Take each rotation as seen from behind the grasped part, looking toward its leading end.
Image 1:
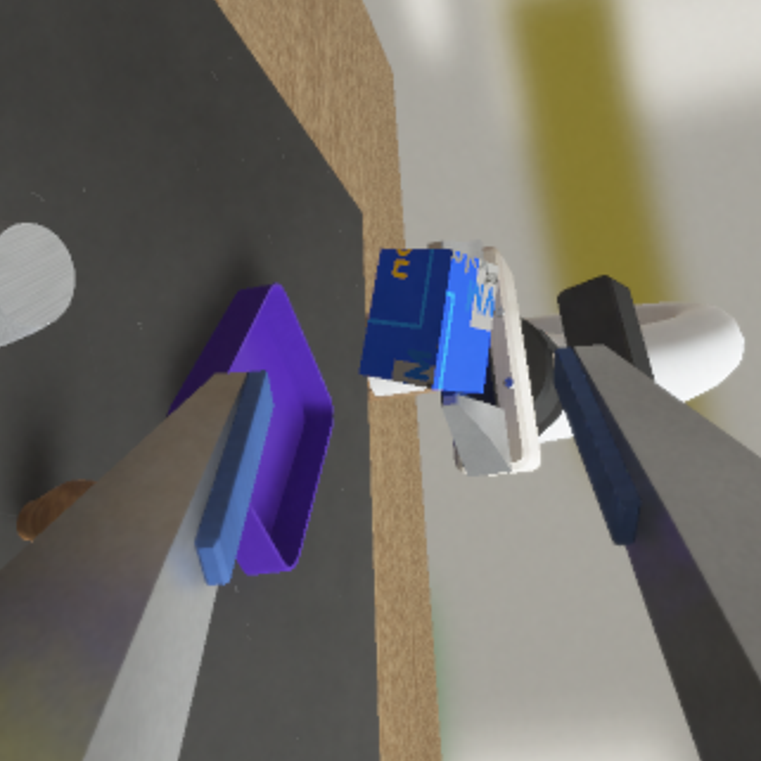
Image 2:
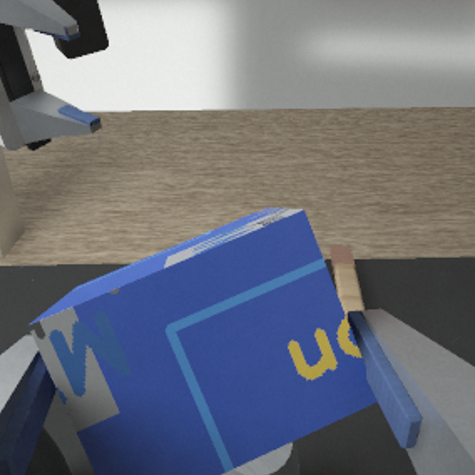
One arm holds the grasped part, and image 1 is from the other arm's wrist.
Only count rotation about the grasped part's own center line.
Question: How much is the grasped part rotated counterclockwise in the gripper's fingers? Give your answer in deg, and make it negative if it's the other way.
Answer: 19

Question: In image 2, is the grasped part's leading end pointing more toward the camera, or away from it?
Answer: away
